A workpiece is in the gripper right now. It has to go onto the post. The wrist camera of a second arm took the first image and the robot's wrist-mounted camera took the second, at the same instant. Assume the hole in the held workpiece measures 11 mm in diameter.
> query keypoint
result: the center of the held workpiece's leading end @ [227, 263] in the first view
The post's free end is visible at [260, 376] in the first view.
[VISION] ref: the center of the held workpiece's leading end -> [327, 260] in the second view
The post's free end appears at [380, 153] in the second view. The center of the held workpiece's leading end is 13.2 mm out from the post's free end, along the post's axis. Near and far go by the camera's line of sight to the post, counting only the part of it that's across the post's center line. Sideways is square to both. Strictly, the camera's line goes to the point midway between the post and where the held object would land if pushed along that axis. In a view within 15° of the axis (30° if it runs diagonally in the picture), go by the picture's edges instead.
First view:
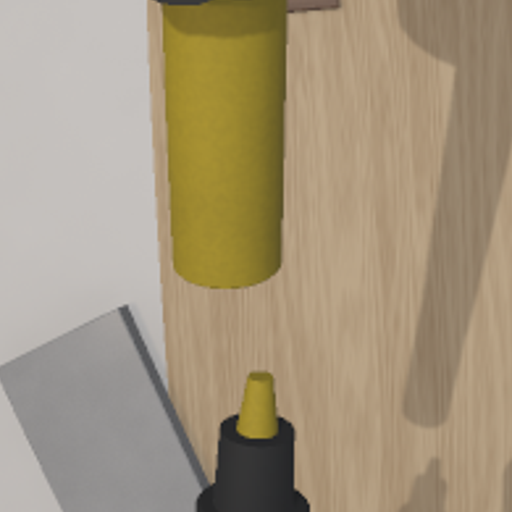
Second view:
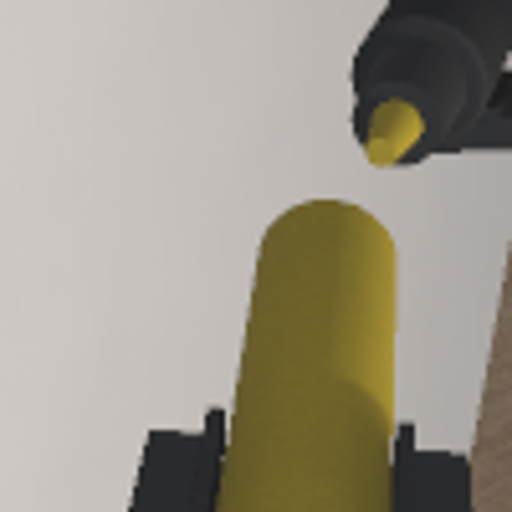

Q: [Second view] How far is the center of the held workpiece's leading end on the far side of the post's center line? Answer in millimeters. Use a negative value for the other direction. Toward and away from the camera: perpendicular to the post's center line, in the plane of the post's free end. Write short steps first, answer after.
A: The second view: leading end at [327, 260], post at [380, 153]
The first view: leading end at [227, 263], post at [260, 376]
Let g be the gap along the axis, d the offset away from the second view's camera, and s the offset to the right in the second view
s ≈ 0.5 mm
In the second view it looks 11.1 mm out along the axis: 0.47 g + 0.88 d = 11.1
In the first view it looks 13.2 mm out along the axis: 0.91 g + 0.24 d - 0.33 s = 13.2
Solving: g = 13.2 mm, d = 5.6 mm
Answer: 5.6
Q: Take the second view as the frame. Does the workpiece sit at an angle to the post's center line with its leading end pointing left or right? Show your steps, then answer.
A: Leading end at [327, 260]
30 mm back along its center line: [310, 444]
If it were straight, that would be at [232, 435]
The difference has a component of 72.3 px right
At about 12.73 px/mm, that's 72.3 / 12.73 = 5.7 mm
Its tail end leans asin(5.7 / 30) = 11° that way, so its leading end points left
Answer: left
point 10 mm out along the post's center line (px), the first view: [265, 298]
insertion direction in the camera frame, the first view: [-0.07, 0.87, 0.50]
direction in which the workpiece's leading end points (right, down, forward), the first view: [-0.02, 0.75, 0.66]
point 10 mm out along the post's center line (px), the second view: [356, 197]
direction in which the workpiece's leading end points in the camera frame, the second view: [0.01, -0.47, 0.88]
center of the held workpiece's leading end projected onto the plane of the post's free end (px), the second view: [360, 199]
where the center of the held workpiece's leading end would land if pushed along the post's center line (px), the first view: [222, 364]
